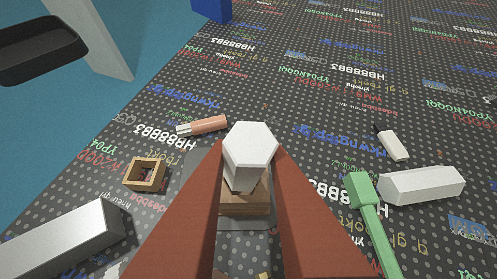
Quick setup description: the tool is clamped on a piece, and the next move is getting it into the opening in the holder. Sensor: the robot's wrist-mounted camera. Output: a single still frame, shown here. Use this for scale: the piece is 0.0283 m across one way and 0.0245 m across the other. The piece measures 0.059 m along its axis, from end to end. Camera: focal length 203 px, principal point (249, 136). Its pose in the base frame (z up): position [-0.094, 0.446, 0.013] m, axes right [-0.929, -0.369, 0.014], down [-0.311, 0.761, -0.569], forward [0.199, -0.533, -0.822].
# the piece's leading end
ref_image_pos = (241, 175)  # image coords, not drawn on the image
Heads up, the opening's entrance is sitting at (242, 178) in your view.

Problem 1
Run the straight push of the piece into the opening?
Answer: No. Swing the piece's back end 5° left and 9° away from the camera, pivoting on its leading end. Then slide it straight in.

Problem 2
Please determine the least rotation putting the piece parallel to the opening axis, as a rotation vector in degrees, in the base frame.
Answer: [6, 8, 0]

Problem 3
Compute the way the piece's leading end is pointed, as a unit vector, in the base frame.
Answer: [0.14, -0.10, -0.98]

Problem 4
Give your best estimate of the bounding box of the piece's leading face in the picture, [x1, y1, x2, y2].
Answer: [225, 160, 257, 190]

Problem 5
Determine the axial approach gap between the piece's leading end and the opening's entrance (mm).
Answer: 6.9 mm

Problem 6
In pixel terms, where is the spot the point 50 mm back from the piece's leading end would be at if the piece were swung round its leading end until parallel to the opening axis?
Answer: (240, 137)

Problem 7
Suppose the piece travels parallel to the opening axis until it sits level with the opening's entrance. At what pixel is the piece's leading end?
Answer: (242, 178)

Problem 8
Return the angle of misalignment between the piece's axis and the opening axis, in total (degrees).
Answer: 10°
